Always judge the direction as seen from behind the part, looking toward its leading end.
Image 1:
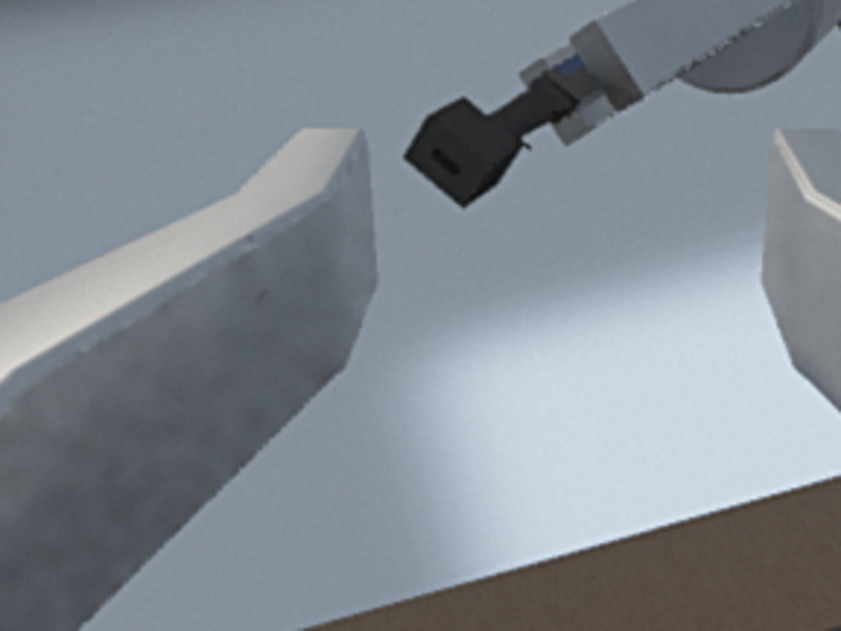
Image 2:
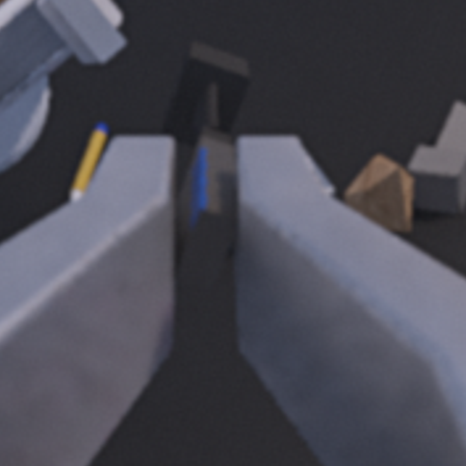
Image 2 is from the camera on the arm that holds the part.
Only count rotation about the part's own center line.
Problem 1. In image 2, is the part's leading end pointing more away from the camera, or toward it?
Away
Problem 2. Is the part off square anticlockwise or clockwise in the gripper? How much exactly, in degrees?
Clockwise, 20°
